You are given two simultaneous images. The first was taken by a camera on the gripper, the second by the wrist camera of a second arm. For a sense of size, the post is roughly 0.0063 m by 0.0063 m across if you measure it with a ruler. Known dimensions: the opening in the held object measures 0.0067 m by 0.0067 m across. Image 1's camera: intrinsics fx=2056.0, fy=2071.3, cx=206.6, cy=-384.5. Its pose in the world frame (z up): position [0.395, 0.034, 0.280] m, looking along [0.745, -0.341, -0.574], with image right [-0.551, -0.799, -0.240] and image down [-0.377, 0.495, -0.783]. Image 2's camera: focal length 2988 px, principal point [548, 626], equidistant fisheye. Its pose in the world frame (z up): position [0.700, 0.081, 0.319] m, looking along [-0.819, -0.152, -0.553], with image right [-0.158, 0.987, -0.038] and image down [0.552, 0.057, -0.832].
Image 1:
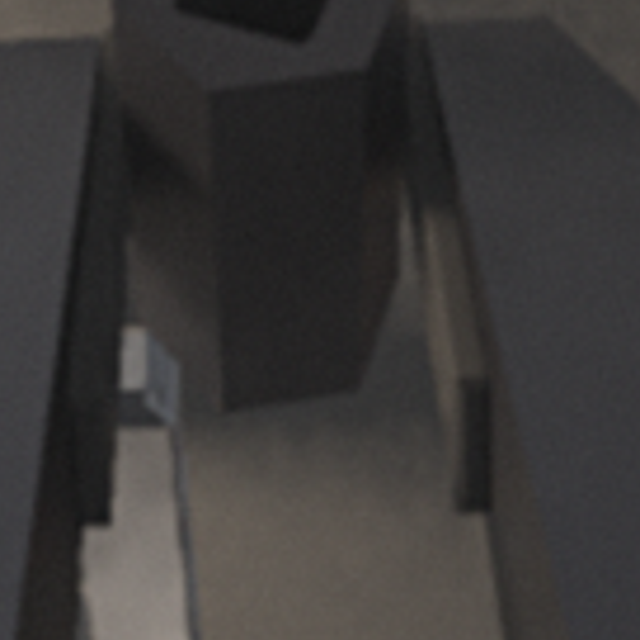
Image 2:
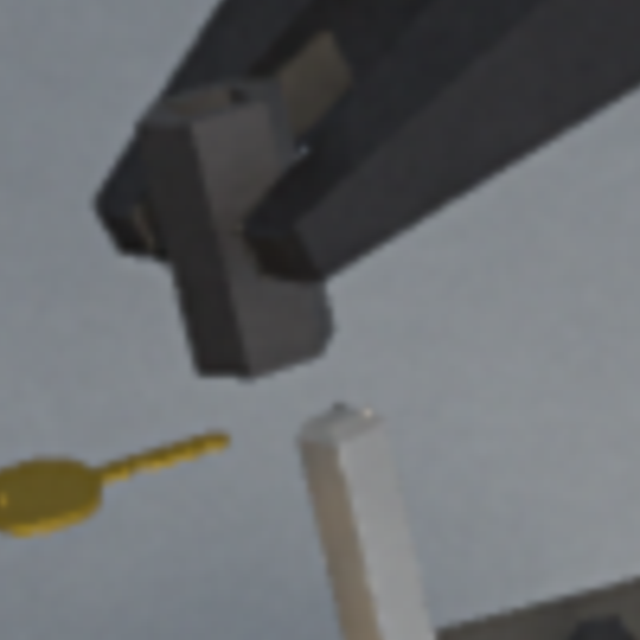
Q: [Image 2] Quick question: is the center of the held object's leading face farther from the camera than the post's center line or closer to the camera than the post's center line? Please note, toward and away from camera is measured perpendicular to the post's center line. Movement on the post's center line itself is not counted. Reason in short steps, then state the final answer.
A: Image 2: leading end at [266, 354], post at [337, 414]
Image 1: leading end at [269, 303], post at [114, 361]
Let g be the gap along the axis, d the offset away from image 2's camera, and s the offset to the right in image 2
s ≈ -5.2 mm
In image 2 it looks 7.0 mm out along the axis: 0.94 g + 0.35 d = 7.0
In image 1 it looks 1.7 mm out along the axis: 0.57 g - 0.58 d - 0.58 s = 1.7
Solving: g = 4.8 mm, d = 7.0 mm
=> Farther
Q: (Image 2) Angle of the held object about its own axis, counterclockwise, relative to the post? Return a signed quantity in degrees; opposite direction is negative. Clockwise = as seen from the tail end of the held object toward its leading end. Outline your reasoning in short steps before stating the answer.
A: Across its leading end, its midline runs from [200, 376] to [332, 332]
Matched to the post, that would run from [213, 380] to [318, 328]
So it's rolled about 22° clockwise
=> -22
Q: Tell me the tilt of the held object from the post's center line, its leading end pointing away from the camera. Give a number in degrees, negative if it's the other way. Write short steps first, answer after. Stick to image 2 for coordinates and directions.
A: If it were straight, the held object would be seen about 71° from end-on
It's seen about 72° from end-on
Its tail end leans 72 - 71 = 1° farther from the camera, so its leading end points closer to the camera
=> -1
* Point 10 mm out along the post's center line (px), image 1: [100, 248]
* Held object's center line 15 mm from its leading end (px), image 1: [265, 119]
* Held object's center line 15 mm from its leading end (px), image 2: [231, 204]
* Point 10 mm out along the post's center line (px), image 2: [315, 314]
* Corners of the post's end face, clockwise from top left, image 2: [299, 421], [339, 399], [376, 407], [335, 428]
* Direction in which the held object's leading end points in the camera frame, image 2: [0.19, 0.89, 0.41]
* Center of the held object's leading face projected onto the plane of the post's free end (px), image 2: [277, 401]
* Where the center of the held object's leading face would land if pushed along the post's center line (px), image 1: [271, 357]
